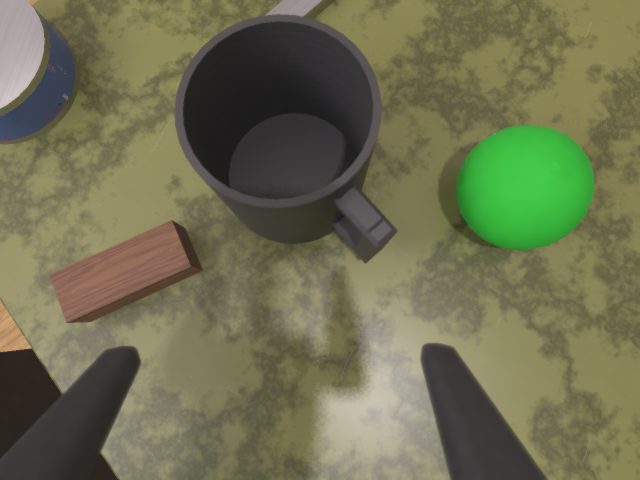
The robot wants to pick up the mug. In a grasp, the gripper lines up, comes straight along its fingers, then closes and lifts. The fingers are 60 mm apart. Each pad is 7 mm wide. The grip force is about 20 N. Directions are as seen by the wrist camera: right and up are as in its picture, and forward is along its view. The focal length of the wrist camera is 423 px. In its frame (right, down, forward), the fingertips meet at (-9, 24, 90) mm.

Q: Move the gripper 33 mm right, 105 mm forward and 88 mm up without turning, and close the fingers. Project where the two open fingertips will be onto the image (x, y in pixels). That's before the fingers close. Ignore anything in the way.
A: (308, 102) and (438, 100)

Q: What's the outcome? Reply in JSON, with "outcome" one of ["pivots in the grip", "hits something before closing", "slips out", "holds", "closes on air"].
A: {"outcome": "holds"}

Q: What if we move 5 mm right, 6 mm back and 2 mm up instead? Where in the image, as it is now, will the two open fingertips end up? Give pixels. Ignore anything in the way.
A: (152, 356) and (455, 353)

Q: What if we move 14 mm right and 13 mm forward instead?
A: (220, 341) and (467, 339)

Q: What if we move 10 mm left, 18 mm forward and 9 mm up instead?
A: (132, 299) and (365, 296)

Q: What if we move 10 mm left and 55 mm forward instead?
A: (179, 311) and (353, 309)

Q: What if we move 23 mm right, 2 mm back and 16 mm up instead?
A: (244, 283) and (532, 280)

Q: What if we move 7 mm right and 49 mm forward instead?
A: (223, 314) and (406, 312)

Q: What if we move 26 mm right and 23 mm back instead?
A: (239, 396) and (620, 393)
